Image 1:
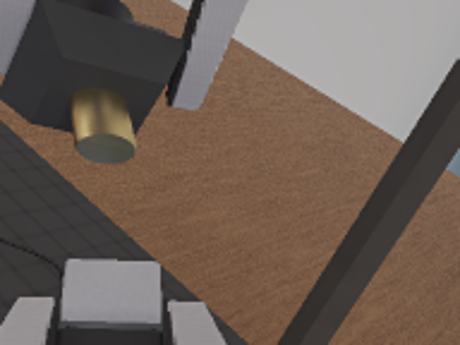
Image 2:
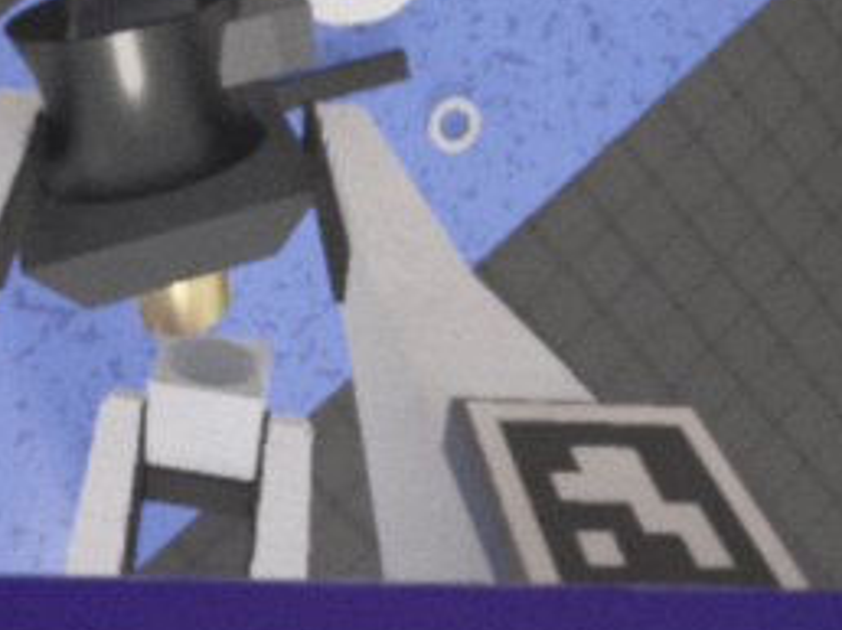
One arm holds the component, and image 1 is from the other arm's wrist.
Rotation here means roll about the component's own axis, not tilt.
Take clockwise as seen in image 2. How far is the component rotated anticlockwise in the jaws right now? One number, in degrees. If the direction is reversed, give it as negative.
13.0
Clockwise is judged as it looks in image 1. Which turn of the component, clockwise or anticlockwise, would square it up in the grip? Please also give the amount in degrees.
Anticlockwise, 13.0 degrees
